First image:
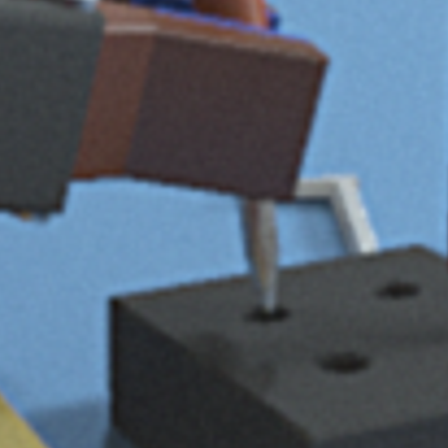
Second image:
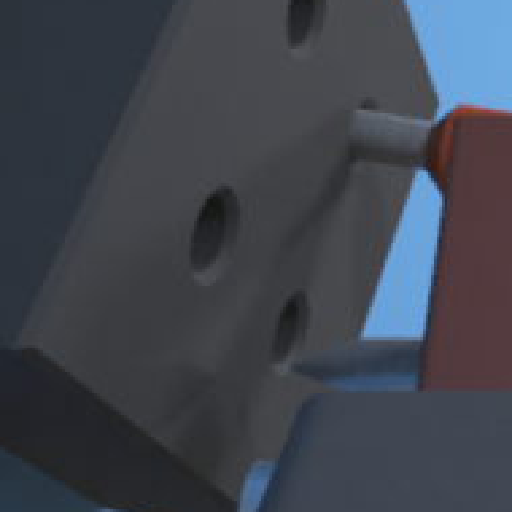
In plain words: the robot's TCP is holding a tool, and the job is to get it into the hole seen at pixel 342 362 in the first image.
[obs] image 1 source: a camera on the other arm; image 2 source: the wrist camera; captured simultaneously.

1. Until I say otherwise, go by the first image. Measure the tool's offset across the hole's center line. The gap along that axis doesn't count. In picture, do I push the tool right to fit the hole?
Yes
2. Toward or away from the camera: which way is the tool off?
Away from the camera
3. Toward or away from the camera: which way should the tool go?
Toward the camera
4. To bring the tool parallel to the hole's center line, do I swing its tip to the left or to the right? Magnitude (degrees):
left, 9 degrees
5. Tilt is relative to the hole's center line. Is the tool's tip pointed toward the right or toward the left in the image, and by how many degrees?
Toward the right, 9°
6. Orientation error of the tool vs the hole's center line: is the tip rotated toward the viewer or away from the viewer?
toward
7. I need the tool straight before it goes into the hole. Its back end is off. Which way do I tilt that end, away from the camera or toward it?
Toward the camera.
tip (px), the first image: (269, 310)
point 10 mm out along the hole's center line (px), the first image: (344, 282)
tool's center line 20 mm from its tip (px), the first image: (247, 146)
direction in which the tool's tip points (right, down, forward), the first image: [0.13, 0.99, 0.00]
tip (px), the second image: (294, 367)
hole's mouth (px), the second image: (291, 333)
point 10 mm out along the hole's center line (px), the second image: (404, 356)
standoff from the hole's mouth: 5 mm
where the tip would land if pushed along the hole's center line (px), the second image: (237, 355)
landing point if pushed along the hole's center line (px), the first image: (269, 346)
